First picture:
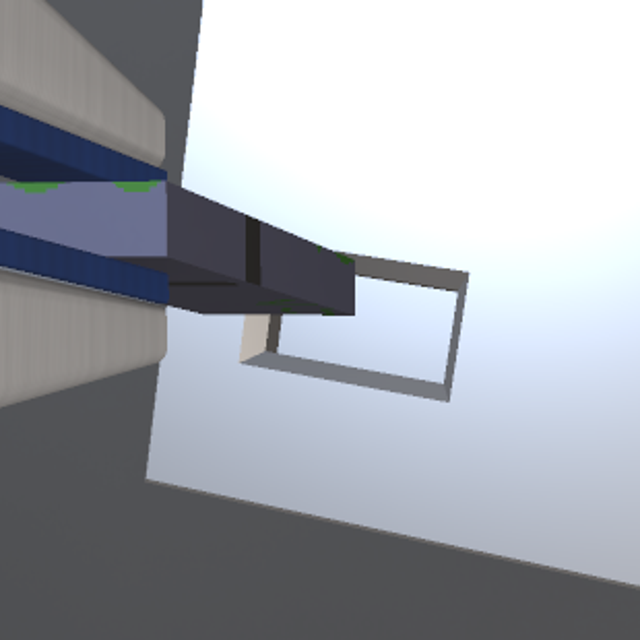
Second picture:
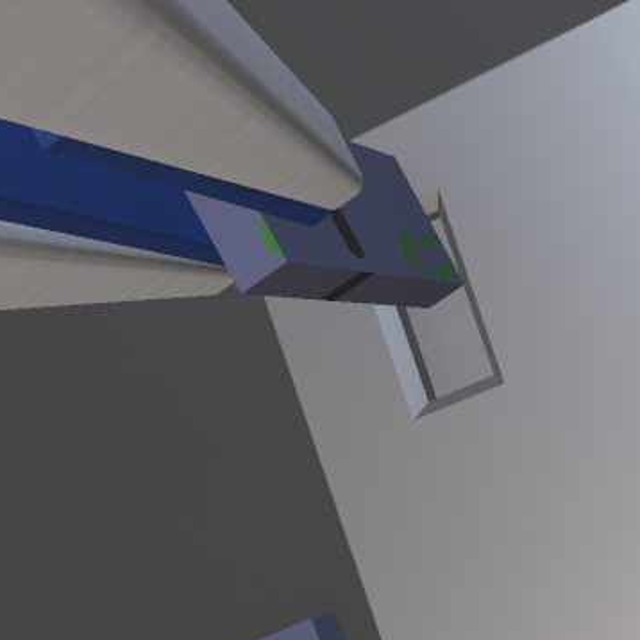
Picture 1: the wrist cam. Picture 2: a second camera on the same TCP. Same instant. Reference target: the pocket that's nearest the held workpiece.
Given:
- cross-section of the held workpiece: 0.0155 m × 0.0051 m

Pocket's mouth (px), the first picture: [350, 319]
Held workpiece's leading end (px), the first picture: [278, 287]
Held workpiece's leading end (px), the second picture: [411, 233]
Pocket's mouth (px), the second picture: [425, 305]
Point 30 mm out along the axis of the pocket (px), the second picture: [225, 263]
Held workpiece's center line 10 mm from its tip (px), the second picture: [359, 222]
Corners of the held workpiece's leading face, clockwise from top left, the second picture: [359, 182], [394, 156], [464, 284], [428, 308]
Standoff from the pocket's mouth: 0.7 mm
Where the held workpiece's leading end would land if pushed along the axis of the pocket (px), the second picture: [415, 234]
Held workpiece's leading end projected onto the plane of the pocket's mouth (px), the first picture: [282, 288]
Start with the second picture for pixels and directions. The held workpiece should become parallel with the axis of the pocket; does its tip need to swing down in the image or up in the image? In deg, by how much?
3 deg down
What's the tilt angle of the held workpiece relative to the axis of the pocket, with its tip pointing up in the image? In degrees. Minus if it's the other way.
3
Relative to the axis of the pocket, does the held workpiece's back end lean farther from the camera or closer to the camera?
Closer
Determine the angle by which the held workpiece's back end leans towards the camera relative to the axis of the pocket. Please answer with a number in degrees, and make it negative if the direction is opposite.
3
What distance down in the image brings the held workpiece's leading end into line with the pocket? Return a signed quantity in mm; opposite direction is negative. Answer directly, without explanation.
7.1
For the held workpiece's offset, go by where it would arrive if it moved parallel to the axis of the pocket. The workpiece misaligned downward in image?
No
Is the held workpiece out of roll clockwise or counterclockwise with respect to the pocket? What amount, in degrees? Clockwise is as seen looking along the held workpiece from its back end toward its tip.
9 deg counterclockwise
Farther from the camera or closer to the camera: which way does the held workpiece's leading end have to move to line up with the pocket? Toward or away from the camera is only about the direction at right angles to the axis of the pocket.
Closer
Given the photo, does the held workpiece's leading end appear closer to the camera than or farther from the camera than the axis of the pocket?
Farther
